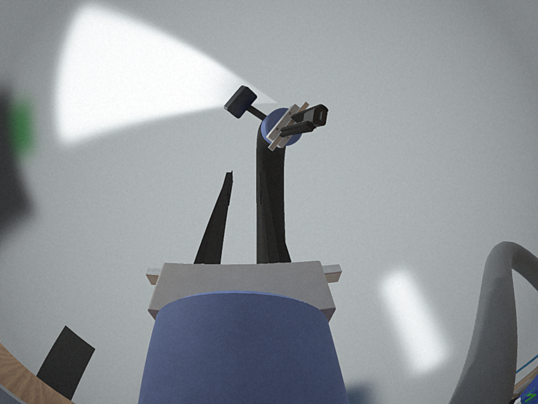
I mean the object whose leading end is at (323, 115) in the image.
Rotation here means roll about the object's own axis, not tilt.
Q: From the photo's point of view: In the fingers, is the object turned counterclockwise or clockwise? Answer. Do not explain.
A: counterclockwise
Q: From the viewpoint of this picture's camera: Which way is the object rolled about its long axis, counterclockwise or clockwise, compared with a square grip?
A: counterclockwise
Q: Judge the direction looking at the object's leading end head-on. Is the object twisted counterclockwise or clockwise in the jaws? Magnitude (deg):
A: counterclockwise, 28.9°
